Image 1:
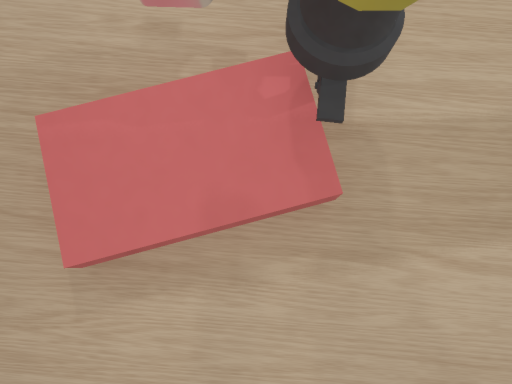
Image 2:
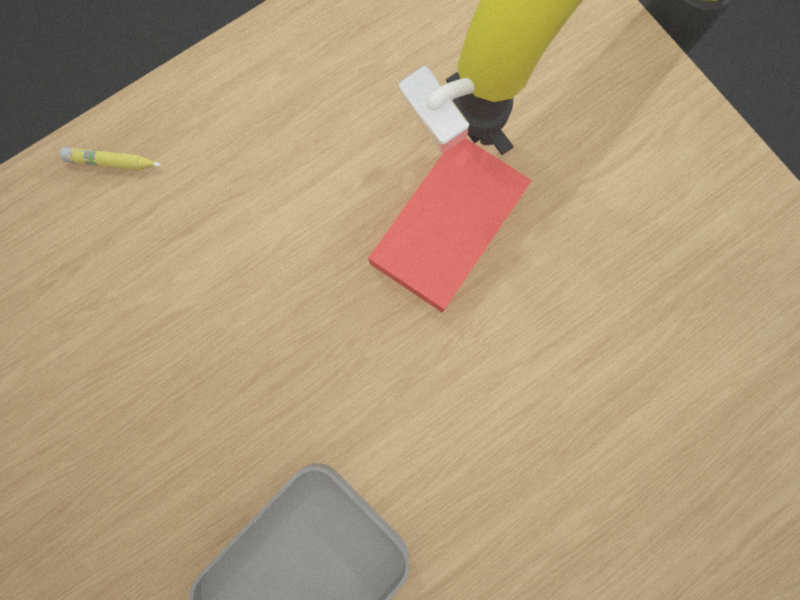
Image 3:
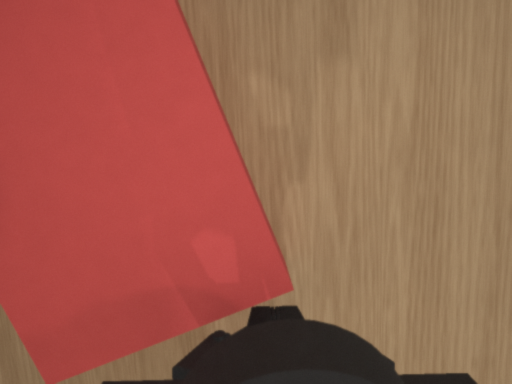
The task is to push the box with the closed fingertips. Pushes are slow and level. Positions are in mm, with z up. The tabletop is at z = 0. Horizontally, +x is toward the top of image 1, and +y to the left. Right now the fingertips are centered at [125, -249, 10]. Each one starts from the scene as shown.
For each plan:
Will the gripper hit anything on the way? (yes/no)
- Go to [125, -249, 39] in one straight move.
no
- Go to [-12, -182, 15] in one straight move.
yes
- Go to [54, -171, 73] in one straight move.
yes
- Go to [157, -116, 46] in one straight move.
yes
